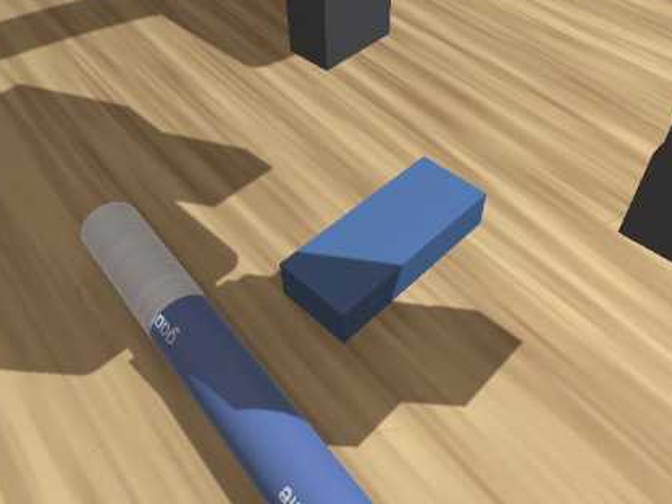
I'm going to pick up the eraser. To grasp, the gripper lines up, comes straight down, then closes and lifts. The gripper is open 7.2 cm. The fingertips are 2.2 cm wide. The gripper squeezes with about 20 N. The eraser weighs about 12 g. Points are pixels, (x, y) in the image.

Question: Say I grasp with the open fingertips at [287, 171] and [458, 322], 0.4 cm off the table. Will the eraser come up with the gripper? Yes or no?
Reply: Yes
